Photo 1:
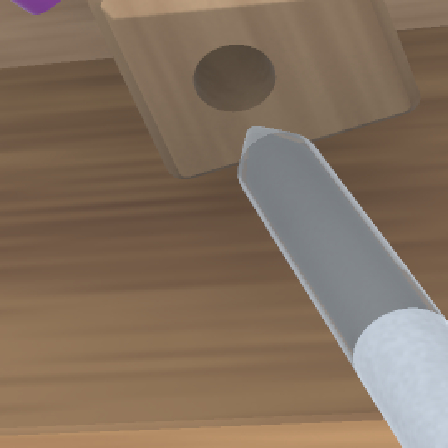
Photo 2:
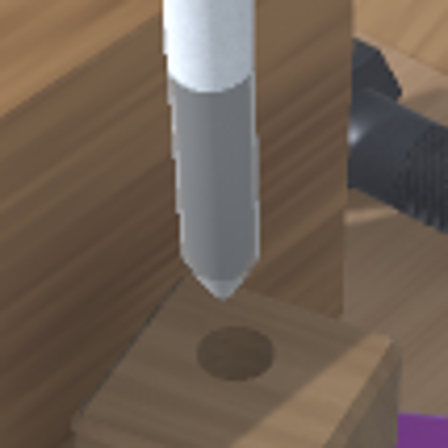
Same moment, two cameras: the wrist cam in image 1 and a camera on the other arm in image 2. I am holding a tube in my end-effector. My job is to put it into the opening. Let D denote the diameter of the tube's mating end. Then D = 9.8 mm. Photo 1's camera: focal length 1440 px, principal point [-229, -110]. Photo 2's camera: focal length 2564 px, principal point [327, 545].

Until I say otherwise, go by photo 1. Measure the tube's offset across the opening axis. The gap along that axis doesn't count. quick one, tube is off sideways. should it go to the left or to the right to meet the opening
to the left
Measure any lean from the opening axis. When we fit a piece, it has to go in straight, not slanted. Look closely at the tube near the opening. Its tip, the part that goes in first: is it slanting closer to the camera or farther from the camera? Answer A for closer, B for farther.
B
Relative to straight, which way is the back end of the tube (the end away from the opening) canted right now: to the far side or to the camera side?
Camera side
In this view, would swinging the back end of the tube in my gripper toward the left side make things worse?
No
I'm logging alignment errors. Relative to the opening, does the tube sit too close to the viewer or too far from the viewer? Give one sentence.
It sits too far from the viewer.
